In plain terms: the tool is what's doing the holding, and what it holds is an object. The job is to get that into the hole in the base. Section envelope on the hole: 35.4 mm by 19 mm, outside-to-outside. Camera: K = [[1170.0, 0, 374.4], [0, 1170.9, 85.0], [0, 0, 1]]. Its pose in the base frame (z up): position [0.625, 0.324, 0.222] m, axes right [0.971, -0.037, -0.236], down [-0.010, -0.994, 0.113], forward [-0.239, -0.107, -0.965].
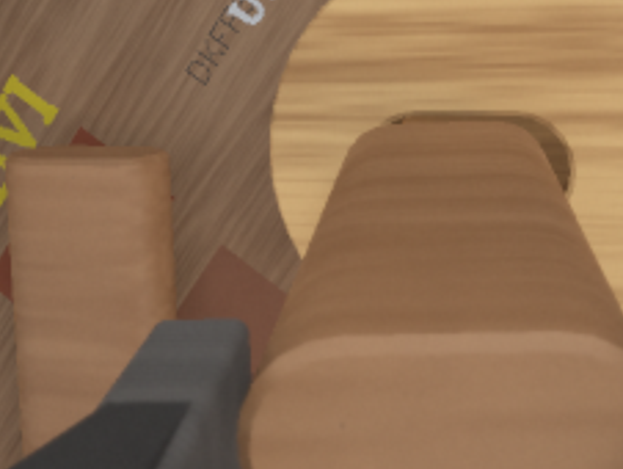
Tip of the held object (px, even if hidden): [444, 174]
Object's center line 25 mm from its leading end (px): [445, 209]
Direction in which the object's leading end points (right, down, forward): [0.05, -0.13, 0.99]
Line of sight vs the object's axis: 12°
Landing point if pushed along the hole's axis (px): [451, 167]
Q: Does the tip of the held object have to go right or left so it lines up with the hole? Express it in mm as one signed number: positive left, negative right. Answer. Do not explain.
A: -2
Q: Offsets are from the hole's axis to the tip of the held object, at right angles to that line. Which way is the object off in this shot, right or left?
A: It's off to the left.
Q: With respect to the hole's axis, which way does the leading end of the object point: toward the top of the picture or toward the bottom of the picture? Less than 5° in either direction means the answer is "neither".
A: neither
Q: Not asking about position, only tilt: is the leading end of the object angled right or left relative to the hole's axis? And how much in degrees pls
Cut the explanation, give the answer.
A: 11° left
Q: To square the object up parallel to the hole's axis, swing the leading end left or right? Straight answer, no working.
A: Right
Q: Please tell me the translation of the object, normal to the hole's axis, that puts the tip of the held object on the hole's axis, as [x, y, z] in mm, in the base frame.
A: [2.4, -0.7, 0.0]
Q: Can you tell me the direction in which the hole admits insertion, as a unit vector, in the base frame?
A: [0.00, 0.00, -1.00]
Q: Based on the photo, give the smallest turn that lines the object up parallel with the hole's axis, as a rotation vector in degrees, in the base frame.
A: [-1, -11, 0]
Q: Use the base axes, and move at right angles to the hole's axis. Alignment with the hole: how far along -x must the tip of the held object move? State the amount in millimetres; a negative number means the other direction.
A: -2
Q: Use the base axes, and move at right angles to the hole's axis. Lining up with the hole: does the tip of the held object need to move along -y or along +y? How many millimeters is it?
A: 1 mm -y
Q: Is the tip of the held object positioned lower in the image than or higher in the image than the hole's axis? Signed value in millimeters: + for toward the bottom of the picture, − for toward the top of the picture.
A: -1
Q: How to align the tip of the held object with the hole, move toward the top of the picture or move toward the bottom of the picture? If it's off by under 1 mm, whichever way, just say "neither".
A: neither
